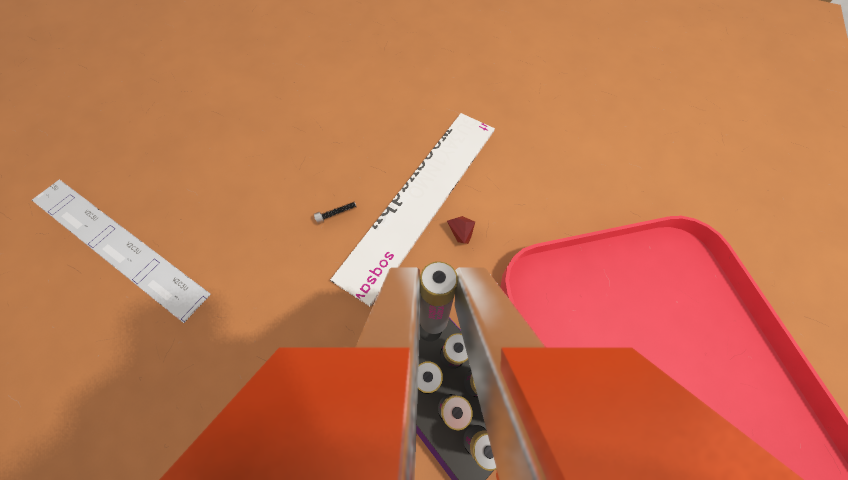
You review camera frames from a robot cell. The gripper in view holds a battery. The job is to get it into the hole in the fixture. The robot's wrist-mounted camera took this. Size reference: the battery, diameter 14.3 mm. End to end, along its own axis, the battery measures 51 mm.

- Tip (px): (433, 320)
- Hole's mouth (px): (430, 328)
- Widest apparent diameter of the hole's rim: 25 px
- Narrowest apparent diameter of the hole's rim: 24 px
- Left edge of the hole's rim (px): (417, 328)
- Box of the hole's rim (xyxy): [417, 316, 442, 341]
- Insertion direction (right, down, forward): [0.00, 0.42, 0.91]
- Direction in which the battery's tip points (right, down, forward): [-0.01, 0.53, 0.85]
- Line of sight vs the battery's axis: 18°
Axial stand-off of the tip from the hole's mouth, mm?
Unclear when looking along the axis: about 27 to 49 mm. A look from the side would settle it.
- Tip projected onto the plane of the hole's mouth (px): (432, 332)
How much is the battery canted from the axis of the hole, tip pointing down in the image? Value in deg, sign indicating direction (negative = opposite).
+7
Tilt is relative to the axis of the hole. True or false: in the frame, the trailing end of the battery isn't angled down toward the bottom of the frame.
True
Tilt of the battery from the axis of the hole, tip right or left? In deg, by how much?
Left, 1°
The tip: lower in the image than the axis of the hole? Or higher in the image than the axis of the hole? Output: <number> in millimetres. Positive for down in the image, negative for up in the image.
+2.5
